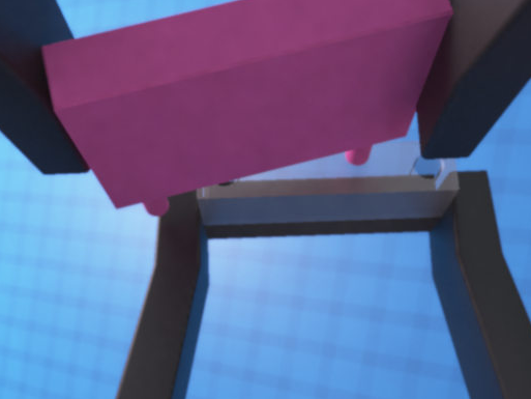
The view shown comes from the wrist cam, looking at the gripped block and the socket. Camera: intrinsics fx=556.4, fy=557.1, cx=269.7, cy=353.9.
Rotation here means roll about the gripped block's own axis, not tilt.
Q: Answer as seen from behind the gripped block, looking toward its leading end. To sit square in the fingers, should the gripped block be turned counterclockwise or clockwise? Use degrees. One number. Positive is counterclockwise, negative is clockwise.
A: -12.8
